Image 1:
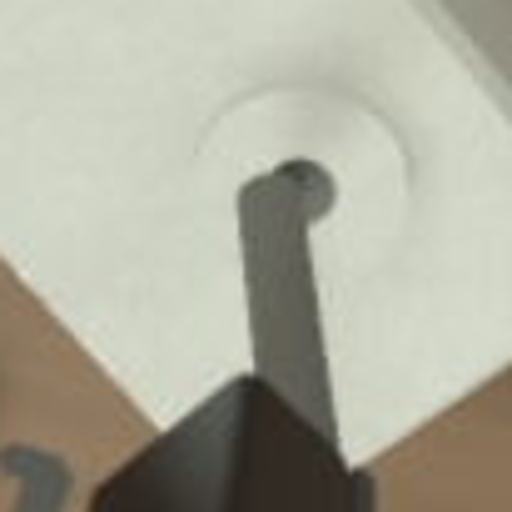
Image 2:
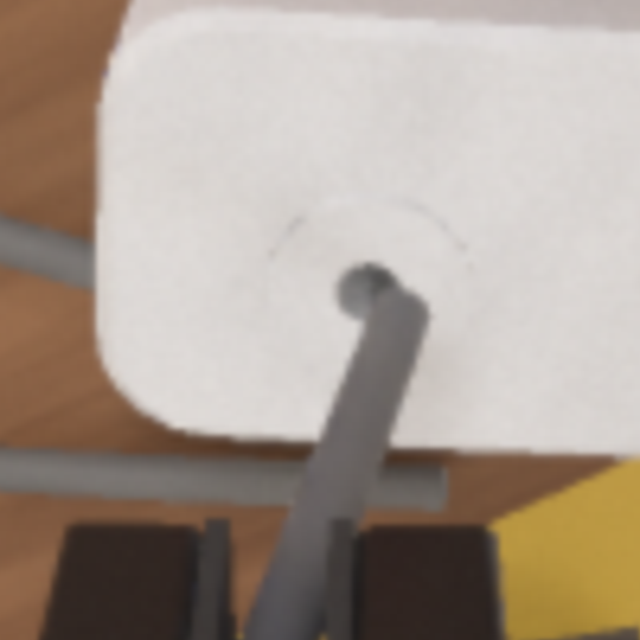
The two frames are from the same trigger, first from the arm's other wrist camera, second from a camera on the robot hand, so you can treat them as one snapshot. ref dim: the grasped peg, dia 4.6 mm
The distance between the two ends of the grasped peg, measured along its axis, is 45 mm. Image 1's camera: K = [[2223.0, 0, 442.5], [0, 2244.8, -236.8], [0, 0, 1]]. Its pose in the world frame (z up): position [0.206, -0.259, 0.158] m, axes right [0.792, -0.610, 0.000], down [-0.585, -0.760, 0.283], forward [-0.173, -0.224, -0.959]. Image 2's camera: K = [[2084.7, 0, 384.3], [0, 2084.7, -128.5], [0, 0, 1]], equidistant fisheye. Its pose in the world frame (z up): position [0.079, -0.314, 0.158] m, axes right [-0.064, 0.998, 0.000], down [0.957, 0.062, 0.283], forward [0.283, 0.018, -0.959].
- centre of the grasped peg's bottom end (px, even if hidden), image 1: x=268, y=196
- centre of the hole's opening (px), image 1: x=300, y=192
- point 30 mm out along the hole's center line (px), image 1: x=268, y=438
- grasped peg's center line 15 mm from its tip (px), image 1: x=286, y=334
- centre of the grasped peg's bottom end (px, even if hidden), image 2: x=401, y=311
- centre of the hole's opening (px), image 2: x=369, y=293
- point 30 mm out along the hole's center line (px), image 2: x=366, y=512
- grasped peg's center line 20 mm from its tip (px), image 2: x=347, y=458
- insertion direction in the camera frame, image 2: [0.00, -0.28, 0.96]
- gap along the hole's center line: 3.7 mm
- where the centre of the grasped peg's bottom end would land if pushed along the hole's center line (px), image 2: x=401, y=288
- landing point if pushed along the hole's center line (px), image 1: x=272, y=171
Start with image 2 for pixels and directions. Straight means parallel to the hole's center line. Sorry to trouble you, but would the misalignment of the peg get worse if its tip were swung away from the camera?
No
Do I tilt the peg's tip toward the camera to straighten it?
No.
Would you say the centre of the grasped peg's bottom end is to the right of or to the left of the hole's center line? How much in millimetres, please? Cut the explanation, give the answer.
2.4 mm right
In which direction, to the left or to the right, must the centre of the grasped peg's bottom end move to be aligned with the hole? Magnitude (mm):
2.4 mm left
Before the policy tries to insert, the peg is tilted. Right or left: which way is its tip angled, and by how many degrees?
Right, 11 degrees
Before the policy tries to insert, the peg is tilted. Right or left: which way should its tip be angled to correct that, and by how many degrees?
Left, 11 degrees
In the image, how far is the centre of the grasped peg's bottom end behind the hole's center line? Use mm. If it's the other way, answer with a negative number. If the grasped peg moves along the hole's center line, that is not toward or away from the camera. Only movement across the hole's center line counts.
-0.4
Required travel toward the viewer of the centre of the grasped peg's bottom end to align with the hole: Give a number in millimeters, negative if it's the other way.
-0.4
